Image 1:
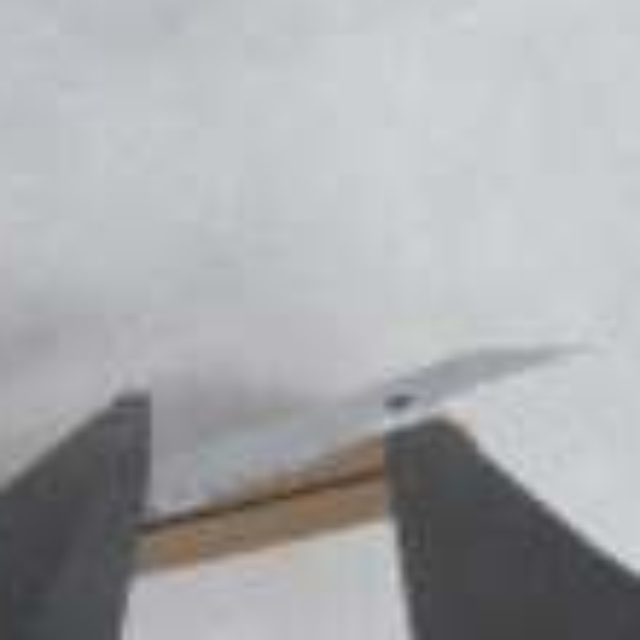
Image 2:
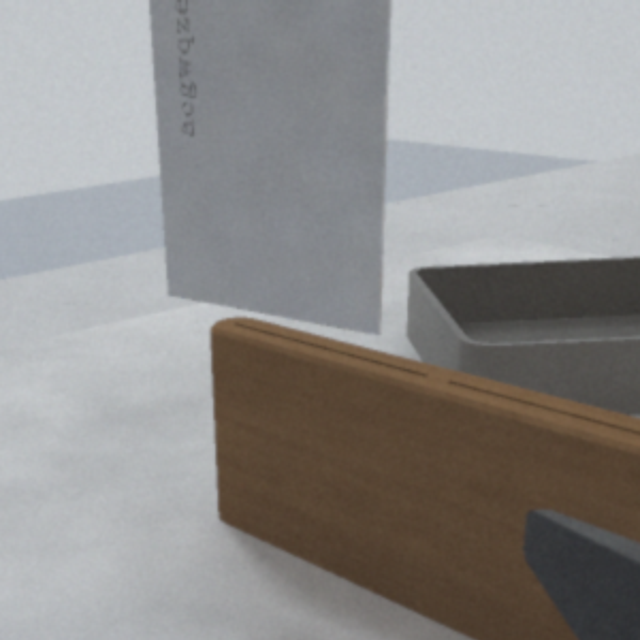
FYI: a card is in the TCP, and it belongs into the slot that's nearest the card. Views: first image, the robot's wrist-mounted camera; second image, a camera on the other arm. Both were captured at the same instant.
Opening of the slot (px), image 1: (258, 502)
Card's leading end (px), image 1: (281, 422)
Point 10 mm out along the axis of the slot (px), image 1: (257, 508)
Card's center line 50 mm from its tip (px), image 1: (284, 441)
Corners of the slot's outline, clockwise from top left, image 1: (80, 539), (435, 456), (437, 464), (82, 547)
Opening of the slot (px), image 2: (322, 347)
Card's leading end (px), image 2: (266, 314)
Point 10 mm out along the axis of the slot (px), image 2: (323, 300)
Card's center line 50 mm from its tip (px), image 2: (260, 44)
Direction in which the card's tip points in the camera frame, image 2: [0.04, 0.89, 0.45]
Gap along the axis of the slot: 9 mm
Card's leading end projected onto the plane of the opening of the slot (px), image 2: (267, 354)
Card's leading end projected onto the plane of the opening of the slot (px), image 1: (280, 420)

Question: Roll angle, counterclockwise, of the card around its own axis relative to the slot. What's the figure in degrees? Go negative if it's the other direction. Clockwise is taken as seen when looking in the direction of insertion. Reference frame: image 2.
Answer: 7

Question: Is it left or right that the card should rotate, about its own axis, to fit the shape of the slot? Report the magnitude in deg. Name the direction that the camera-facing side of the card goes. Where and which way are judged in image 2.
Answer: Left, 7°

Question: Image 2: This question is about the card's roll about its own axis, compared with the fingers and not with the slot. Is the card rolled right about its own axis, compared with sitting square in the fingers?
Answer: Yes

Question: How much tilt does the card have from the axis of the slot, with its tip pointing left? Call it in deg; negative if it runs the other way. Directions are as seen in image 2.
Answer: 0

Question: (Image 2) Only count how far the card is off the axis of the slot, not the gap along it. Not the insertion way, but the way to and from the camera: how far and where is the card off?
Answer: 4 mm too close to the camera

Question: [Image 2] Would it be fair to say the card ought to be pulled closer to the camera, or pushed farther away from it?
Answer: pushed

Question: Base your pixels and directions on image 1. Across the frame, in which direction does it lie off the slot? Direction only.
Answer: right

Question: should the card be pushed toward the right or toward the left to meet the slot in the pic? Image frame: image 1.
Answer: toward the left

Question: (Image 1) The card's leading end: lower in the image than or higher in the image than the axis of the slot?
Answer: Higher
